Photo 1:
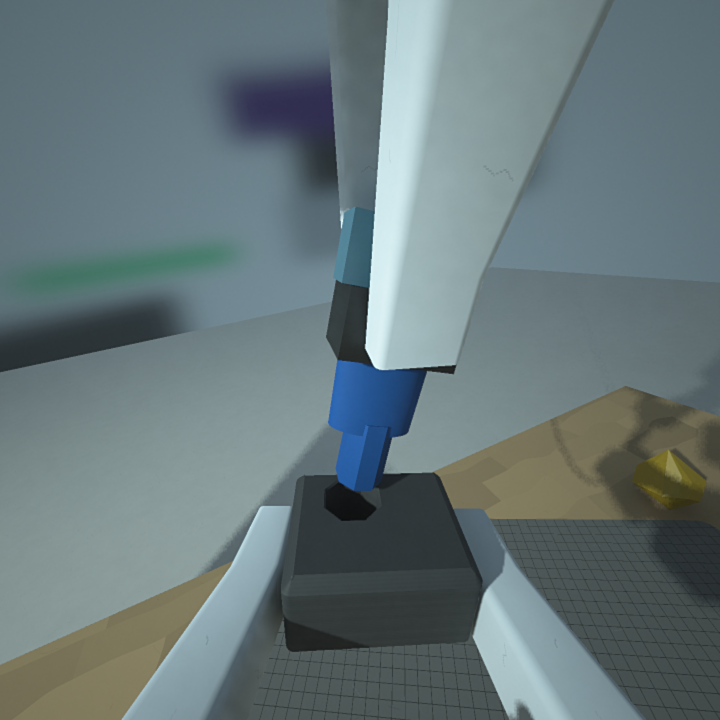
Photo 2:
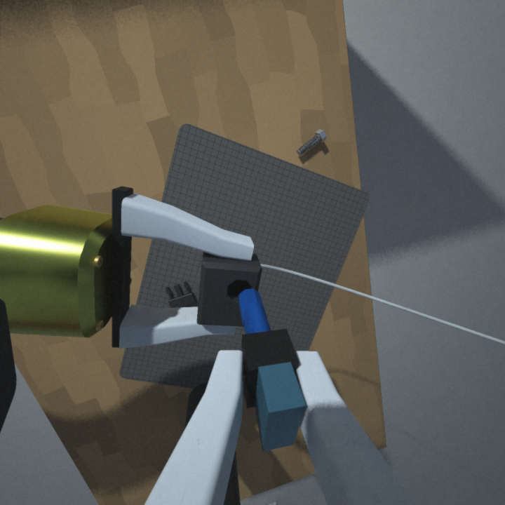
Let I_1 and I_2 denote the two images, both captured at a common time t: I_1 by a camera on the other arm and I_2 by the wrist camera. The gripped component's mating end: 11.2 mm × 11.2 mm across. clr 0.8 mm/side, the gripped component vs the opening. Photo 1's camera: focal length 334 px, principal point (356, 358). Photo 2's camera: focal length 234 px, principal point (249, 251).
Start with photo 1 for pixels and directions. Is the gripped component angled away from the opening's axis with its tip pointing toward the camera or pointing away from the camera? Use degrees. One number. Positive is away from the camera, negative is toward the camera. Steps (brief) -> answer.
If it were straight, the gripped component would be seen about 49° from end-on
It's seen about 55° from end-on
Its back end leans 55 - 49 = 6° away from the camera, so its tip points toward the camera
Answer: -6

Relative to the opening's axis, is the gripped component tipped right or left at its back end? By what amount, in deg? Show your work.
Tip at (357, 476)
20 mm back along its center line: (374, 406)
If it were straight, that would be at (359, 408)
The difference has a component of 14.2 px right
At about 4.24 px/mm, that's 14.2 / 4.24 = 3.3 mm
Its back end leans asin(3.3 / 20) = 9° that way, so its tip points left
Answer: 9° right

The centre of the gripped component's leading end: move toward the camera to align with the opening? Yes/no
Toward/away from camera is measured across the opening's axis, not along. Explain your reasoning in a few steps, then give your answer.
Photo 1: tip at (357, 476), opening at (352, 497)
Photo 2: tip at (248, 296), opening at (239, 291)
Let g be the gap along the axis, d the offset away from photo 1's camera, and s the offset to the right in photo 1
s ≈ 1.2 mm
In photo 1 it looks 4.9 mm out along the axis: 0.71 g + 0.7 d - 0.01 s = 4.9
In photo 2 it looks 4.3 mm across the axis (right is positive): 0.94 d - 0.33 s = 4.3
Solving: g = 2.0 mm, d = 5.0 mm
Answer: Yes
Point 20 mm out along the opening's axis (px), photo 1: (354, 427)
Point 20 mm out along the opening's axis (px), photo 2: (243, 314)
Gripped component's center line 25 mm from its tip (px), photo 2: (258, 335)
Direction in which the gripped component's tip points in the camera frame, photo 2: [-0.18, -0.53, 0.83]
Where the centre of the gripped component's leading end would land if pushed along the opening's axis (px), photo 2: (248, 294)
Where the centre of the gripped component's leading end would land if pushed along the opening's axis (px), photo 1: (357, 482)

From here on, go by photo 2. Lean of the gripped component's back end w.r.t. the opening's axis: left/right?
Right

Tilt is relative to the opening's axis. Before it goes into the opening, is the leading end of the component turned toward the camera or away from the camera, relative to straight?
toward

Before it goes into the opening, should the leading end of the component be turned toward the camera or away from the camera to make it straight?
away
